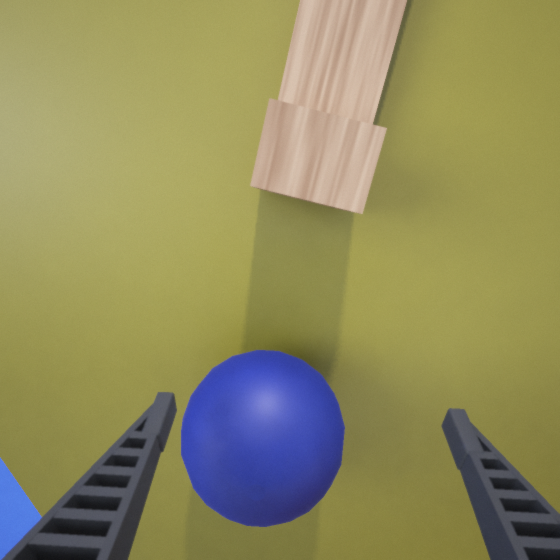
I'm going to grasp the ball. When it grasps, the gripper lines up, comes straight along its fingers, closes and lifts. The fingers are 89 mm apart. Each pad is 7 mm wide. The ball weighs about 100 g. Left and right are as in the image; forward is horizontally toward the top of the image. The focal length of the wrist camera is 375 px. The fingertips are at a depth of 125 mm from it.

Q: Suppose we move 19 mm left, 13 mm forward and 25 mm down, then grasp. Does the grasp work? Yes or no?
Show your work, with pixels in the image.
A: Open fingertips: [144, 336] and [371, 348]
Their height above the table: 41 mm
Way in: clear.
Between the pads: nothing. They close 5 mm to the side of it.
Answer: No

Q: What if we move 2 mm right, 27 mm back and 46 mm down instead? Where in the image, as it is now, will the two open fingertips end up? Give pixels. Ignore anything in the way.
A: [213, 401] and [404, 412]

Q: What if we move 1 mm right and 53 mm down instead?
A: [211, 342] and [400, 353]

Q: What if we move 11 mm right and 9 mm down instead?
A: [214, 387] and [464, 402]

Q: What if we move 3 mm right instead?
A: [184, 401] and [452, 416]

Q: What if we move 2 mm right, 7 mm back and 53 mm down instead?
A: [214, 356] and [402, 367]

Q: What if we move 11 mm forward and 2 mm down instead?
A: [177, 366] and [445, 381]
